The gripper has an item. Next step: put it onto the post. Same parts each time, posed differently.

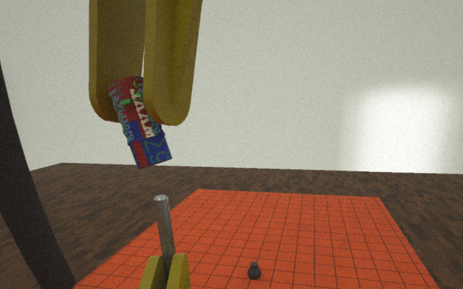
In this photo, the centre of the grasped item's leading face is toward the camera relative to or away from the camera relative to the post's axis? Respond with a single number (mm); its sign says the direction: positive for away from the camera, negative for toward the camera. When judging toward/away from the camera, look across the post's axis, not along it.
5.6
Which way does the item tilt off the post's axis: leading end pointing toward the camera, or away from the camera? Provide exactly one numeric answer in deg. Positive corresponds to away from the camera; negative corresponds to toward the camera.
-12
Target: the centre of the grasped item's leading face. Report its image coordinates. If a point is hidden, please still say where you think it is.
[155, 164]
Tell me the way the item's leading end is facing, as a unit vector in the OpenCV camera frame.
[0.30, 0.94, 0.14]
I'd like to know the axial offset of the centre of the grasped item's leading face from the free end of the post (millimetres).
13.0 mm

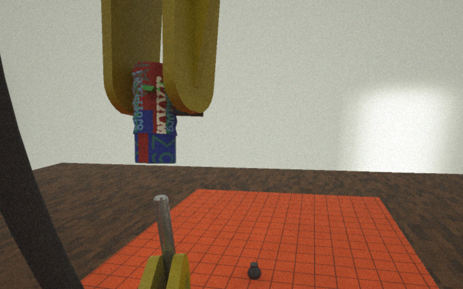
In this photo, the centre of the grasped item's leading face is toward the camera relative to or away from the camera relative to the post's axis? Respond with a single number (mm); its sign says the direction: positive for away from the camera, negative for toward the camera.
-8.9
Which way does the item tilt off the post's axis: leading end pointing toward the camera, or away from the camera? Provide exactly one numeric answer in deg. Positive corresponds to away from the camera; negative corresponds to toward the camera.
-8
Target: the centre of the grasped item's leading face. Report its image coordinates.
[155, 163]
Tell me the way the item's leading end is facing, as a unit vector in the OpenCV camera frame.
[-0.02, 0.99, 0.11]
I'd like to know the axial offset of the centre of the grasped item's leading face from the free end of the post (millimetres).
16.0 mm

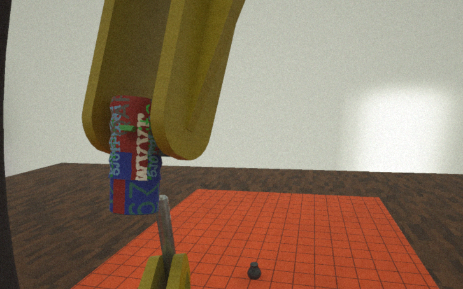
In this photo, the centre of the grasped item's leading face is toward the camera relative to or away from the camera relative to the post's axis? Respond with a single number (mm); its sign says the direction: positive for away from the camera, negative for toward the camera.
-28.4
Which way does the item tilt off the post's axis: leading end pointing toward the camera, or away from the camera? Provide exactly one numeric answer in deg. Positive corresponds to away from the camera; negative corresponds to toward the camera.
-9
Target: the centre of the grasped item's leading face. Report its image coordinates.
[134, 211]
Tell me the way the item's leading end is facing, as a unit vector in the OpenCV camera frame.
[-0.06, 0.99, 0.09]
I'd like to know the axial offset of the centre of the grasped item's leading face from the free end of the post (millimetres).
4.6 mm

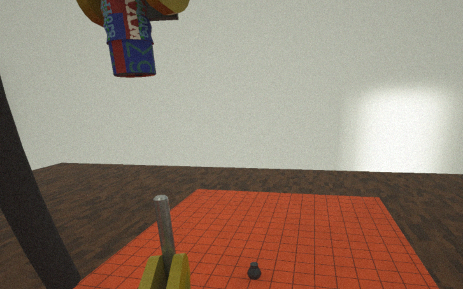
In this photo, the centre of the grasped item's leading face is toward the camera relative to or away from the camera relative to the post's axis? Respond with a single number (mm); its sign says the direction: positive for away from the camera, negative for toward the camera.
-2.1
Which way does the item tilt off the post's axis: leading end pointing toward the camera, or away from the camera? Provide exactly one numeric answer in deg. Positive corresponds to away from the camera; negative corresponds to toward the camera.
0
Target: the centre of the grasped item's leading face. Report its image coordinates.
[135, 75]
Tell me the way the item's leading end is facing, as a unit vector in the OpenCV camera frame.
[0.06, 0.96, 0.27]
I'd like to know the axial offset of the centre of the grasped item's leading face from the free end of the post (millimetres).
48.3 mm

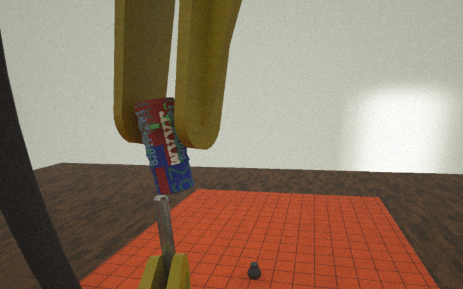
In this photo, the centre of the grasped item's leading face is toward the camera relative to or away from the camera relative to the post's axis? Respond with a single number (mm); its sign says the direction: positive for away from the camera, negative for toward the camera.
-6.5
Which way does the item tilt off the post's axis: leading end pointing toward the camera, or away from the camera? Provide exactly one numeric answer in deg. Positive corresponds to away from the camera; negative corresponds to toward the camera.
-6
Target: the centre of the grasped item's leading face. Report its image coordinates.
[176, 189]
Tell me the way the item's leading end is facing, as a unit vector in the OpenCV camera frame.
[0.19, 0.96, 0.21]
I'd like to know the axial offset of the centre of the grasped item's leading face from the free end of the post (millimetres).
3.8 mm

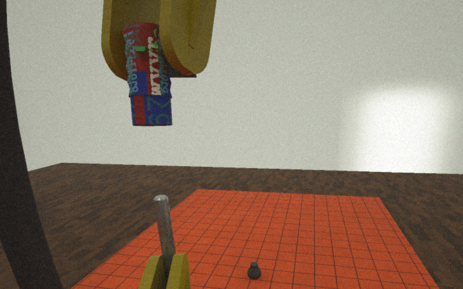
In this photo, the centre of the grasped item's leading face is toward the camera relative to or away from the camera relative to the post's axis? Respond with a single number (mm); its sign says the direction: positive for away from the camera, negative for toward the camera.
-1.4
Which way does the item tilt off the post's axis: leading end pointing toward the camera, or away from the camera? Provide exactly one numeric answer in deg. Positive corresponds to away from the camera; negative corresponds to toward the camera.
-5
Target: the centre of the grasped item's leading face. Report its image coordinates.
[152, 125]
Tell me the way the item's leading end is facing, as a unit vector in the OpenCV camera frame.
[0.02, 0.98, 0.18]
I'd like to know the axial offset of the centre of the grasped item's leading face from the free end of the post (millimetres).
29.6 mm

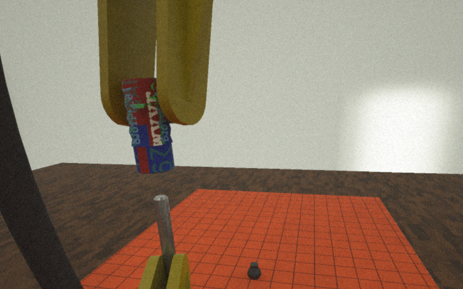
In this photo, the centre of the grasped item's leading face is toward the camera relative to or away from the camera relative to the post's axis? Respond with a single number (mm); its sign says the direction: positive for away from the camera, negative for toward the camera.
0.0
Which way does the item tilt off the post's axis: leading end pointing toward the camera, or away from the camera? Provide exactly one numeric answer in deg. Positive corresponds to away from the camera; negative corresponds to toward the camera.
0
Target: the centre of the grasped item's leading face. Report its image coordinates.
[156, 169]
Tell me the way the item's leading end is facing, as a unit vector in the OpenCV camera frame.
[0.06, 0.96, 0.28]
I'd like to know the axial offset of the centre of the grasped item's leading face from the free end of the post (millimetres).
11.7 mm

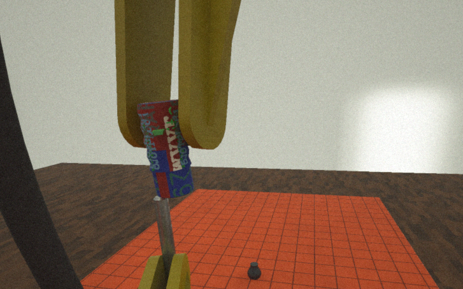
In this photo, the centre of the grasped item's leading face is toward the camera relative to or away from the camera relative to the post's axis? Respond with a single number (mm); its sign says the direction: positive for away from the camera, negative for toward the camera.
-7.2
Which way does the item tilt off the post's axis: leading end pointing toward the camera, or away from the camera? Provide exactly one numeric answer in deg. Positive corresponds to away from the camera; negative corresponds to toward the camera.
3
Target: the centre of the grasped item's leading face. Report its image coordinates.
[175, 191]
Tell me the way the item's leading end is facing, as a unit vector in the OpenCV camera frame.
[0.10, 0.93, 0.35]
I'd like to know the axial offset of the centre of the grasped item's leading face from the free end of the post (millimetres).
3.2 mm
